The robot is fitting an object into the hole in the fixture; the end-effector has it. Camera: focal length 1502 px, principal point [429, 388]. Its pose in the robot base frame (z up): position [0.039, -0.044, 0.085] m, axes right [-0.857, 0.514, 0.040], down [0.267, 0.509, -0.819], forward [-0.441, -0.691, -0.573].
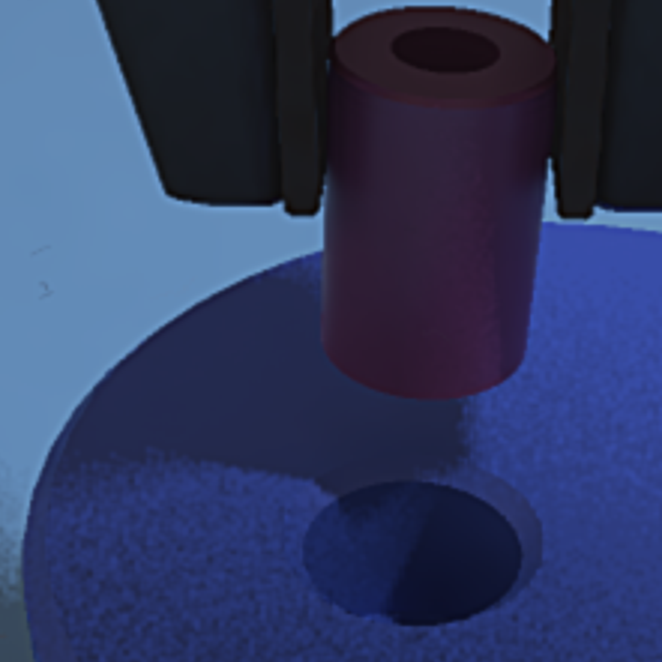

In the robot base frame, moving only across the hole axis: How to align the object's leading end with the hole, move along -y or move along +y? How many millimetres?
6.9 mm +y

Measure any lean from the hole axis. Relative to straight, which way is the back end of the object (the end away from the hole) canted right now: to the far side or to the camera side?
Camera side

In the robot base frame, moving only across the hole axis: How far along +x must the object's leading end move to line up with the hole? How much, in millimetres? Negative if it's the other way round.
4.5

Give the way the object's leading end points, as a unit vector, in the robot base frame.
[0.00, -0.04, -1.00]

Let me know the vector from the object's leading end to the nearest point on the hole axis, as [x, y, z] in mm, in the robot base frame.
[4.5, 6.9, 0.0]

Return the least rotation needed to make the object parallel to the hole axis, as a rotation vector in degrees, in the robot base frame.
[2, 0, 0]

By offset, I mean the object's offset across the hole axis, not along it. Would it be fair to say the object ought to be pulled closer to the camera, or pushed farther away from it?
pulled

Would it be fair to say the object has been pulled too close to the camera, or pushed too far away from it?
pushed
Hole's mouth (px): [413, 533]
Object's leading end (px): [424, 337]
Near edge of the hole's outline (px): [409, 610]
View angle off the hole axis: 49°
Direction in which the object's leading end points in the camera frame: [-0.06, 0.80, 0.60]
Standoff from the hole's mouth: 6.7 mm
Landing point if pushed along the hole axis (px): [419, 437]
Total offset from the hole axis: 8.2 mm
